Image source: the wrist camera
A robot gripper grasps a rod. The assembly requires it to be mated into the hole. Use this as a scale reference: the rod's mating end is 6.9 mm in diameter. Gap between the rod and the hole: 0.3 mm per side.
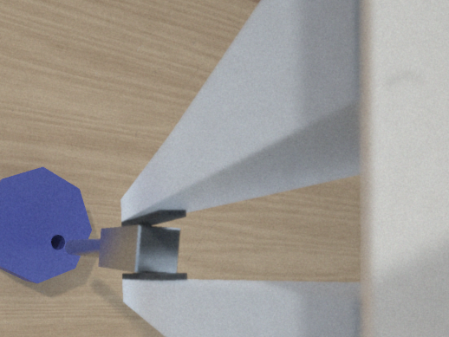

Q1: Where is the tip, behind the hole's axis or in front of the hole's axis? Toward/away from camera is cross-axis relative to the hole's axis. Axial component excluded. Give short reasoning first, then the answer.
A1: Tip at (72,247), hole at (58,242)
Gap along the axis ≈ 20.3 mm
Pushed straight in, it lands at (55,247)
Its miss has a component of 3.8 px toward the viewer
Scale that way ≈ 1.87 px/mm
Offset = 3.8 / 1.87 = 2.0 mm
Answer: In front
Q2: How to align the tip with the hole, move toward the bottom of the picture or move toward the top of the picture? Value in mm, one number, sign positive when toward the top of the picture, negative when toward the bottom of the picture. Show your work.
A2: Tip at (72,247), hole at (58,242)
Gap along the axis ≈ 20.3 mm
Pushed straight in, it lands at (55,247)
Its miss has a component of 5.2 px toward the bottom of the picture
Scale that way ≈ 2.03 px/mm
Offset = 5.2 / 2.03 = 2.6 mm
Answer: 2.6
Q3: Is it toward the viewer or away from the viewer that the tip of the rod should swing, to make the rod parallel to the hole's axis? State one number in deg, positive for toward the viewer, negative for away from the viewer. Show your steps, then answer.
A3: If it were straight, the rod would be seen about 24° from end-on
It's seen about 17° from end-on
Its rear end leans 24 - 17 = 7° toward the viewer, so its tip points away from the viewer
Answer: 7
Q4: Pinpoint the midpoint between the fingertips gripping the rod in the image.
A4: (132,250)
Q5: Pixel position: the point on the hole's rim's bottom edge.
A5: (58,249)
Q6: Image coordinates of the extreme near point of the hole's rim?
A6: (51,242)
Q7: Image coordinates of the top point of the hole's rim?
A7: (58,234)
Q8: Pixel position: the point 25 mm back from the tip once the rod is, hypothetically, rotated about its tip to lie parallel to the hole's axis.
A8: (98,246)
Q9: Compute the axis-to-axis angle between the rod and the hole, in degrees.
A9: 7
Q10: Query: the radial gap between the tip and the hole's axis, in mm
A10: 3.3
